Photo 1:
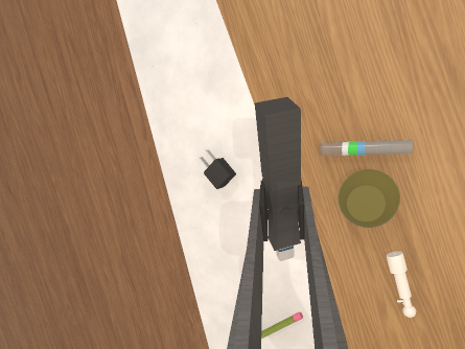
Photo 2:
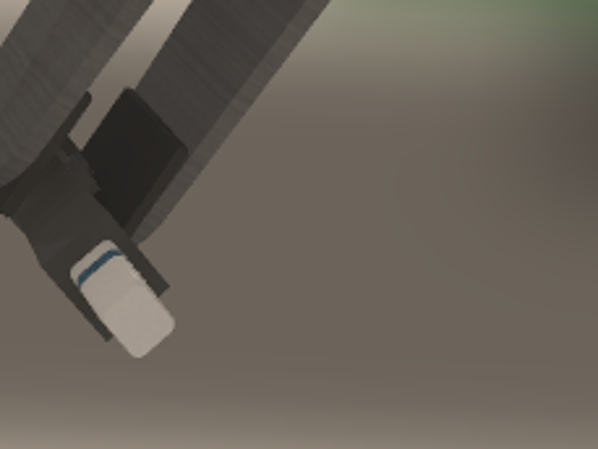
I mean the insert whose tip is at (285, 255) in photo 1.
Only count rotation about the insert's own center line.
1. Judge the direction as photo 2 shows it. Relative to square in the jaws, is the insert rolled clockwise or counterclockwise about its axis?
clockwise
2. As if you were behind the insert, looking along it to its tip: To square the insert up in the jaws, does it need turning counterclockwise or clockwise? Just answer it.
clockwise
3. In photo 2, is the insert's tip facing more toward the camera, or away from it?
toward
